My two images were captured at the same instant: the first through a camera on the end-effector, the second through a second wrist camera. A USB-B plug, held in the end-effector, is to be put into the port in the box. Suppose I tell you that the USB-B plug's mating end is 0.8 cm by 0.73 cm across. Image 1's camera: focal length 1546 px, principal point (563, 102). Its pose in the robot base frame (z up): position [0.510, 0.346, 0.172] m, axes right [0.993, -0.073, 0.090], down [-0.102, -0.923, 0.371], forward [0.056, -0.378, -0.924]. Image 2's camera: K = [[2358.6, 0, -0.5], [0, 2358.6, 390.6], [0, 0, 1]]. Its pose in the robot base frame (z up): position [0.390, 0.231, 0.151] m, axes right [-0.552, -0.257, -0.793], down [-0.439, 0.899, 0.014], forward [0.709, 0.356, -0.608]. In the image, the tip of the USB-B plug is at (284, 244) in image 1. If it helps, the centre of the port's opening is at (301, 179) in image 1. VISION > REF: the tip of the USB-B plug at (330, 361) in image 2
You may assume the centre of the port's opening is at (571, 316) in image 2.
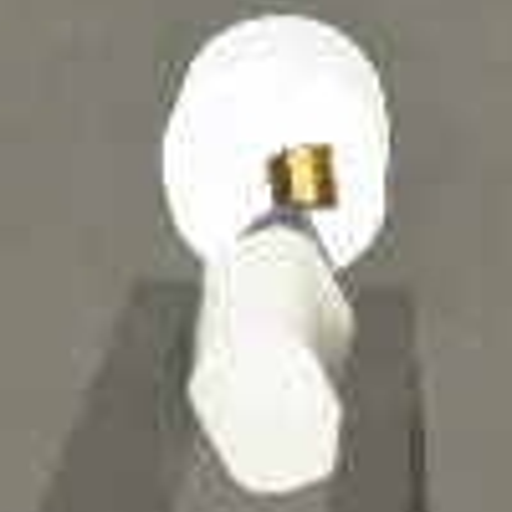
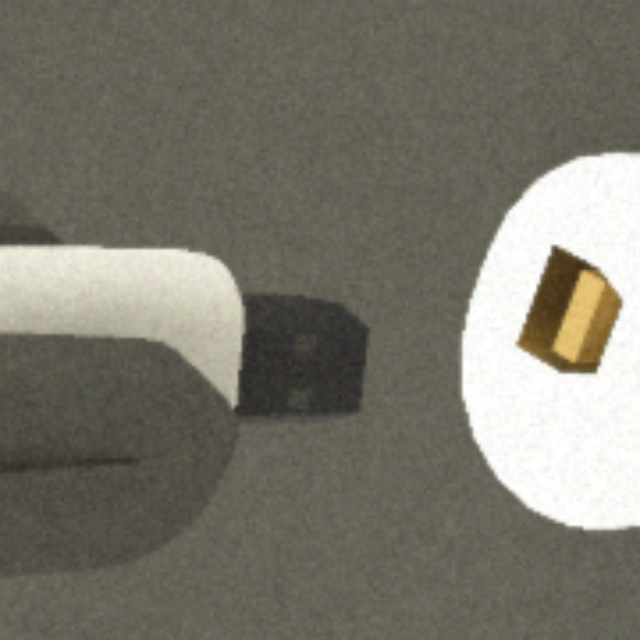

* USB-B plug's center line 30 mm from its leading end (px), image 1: (272, 407)
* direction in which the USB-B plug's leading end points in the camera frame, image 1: [-0.14, -0.34, 0.93]
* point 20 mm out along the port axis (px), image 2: (378, 314)
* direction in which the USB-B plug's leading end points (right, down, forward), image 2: [0.83, -0.02, 0.56]
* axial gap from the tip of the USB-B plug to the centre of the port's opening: 22.7 mm
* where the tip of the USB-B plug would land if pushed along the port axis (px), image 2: (551, 359)
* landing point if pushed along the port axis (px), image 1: (300, 149)
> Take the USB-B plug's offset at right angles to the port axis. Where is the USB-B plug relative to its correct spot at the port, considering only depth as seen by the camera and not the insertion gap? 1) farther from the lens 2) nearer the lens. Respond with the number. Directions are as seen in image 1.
2
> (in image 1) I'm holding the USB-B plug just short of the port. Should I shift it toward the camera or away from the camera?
I should shift it away from the camera.
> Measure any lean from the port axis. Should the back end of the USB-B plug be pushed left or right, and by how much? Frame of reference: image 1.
Left, 2°
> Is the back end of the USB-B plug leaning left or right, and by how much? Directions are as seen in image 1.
Right, 2°
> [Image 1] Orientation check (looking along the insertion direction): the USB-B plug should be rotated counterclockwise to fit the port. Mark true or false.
False
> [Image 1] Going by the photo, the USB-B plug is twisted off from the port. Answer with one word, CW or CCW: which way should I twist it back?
CW
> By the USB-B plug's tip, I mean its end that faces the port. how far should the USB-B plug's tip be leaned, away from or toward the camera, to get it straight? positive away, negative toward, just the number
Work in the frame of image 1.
-2°
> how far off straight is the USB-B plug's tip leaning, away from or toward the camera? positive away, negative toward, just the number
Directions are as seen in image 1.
+2°
